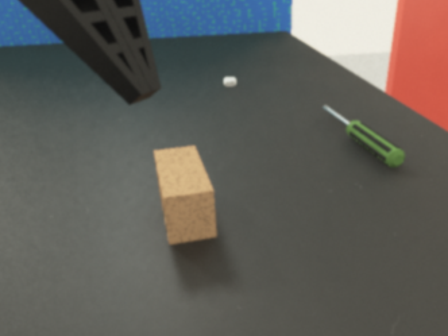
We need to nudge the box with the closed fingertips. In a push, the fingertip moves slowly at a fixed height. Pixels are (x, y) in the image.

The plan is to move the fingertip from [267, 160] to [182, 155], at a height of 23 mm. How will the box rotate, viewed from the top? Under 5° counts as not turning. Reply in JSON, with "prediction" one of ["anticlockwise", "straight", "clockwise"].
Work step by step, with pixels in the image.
In the image, it goes mostly left.
The center of mass is at [183, 190]. Projected to the push's height, it's at [181, 179].
The push's line passes above the center of mass.
Pushing left, above the center of mass, turns it counterclockwise.
Answer: {"prediction": "anticlockwise"}
